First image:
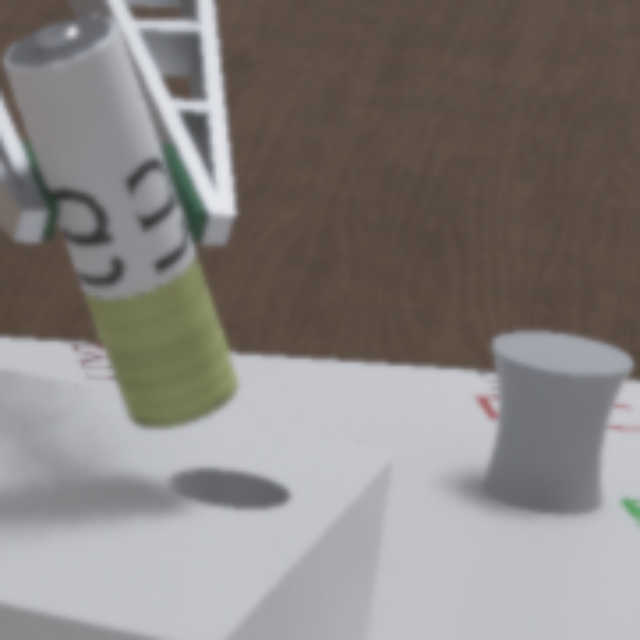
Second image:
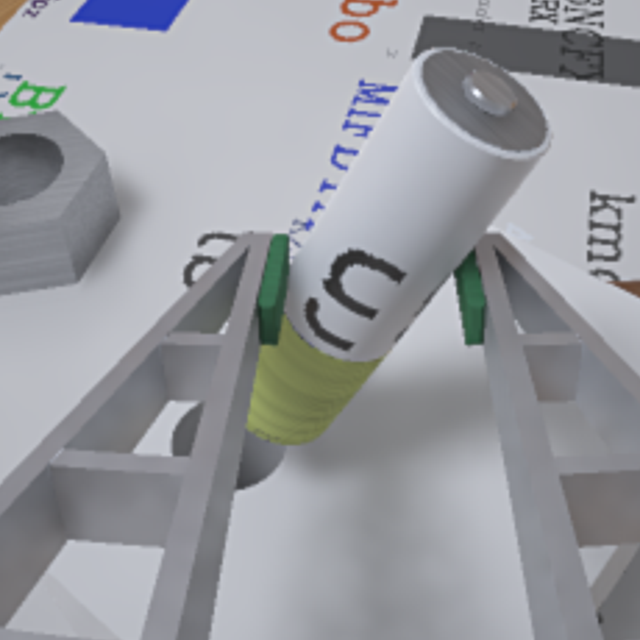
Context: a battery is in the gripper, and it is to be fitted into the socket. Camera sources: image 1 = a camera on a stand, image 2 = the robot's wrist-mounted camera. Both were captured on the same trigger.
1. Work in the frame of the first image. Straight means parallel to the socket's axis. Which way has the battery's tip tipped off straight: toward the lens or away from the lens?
Away from the lens, by 10.4°.

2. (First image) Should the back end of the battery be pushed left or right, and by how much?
Right, 23.4°

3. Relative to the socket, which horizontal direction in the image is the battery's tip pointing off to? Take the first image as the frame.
Right

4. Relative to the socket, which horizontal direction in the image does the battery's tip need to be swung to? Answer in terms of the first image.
Left

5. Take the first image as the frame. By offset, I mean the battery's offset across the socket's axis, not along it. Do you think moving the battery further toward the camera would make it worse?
Yes

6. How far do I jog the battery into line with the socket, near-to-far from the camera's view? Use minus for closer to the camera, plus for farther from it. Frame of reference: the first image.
+2.6 mm

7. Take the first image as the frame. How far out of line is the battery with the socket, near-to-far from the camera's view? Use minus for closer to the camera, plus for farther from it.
-2.6 mm

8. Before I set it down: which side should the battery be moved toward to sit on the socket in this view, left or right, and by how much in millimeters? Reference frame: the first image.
Right, 6.9 millimeters

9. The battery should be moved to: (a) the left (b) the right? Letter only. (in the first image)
b
